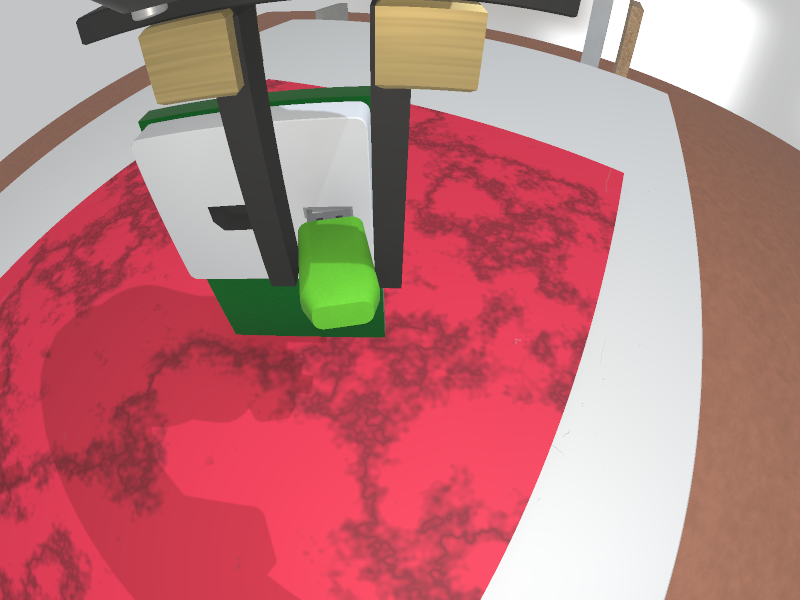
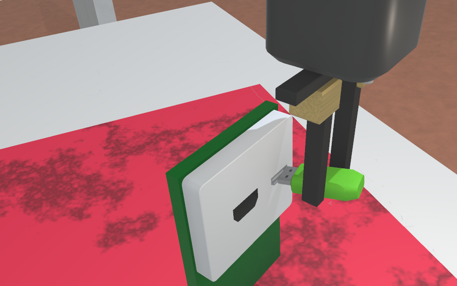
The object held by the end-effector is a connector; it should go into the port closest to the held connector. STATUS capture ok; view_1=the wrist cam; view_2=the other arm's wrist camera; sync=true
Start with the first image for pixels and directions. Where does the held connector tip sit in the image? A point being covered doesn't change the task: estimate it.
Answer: (328, 217)
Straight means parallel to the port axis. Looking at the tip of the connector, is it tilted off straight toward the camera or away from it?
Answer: Away
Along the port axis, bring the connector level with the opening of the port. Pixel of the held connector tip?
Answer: (329, 213)
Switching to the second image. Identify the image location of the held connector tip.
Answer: (282, 175)
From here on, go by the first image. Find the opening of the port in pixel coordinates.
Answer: (328, 214)
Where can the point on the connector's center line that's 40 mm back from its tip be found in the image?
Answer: (340, 301)
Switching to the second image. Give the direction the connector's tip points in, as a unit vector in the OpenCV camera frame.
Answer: [-0.87, -0.09, 0.48]
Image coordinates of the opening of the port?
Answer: (279, 175)
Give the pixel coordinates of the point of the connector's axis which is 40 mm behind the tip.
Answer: (351, 185)
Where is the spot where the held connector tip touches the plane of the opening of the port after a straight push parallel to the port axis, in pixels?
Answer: (279, 174)
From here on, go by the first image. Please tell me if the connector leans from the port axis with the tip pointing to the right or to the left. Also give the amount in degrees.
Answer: Left, 10°
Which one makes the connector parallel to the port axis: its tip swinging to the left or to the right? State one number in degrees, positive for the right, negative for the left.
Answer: 10
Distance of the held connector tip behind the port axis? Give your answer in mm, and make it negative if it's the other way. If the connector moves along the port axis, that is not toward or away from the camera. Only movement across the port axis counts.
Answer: -1
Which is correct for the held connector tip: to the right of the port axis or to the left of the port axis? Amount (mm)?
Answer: 0 mm
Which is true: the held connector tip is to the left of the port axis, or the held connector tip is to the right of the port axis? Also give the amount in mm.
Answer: 0 mm
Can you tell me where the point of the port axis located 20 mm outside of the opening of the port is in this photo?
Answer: (319, 258)
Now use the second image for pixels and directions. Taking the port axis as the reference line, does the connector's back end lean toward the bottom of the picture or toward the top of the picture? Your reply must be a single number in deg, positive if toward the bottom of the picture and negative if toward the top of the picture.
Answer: -14
